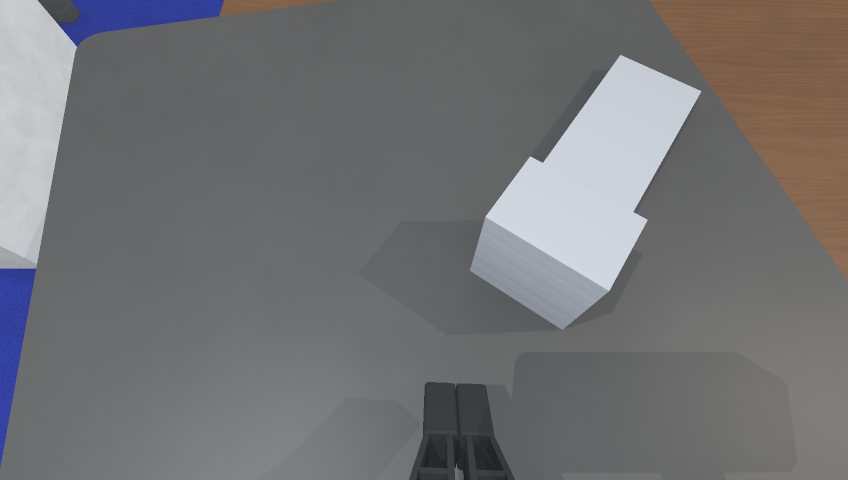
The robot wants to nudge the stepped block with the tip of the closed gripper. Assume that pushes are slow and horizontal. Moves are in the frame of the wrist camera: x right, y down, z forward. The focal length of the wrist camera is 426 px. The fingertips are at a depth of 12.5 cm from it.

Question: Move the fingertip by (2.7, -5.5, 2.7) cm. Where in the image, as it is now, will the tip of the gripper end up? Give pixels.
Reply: (525, 217)

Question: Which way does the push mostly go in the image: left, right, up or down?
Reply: up

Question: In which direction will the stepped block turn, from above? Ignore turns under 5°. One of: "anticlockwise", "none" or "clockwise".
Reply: clockwise

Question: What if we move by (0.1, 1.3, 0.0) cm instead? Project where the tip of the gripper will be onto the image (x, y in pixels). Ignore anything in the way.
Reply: (458, 445)
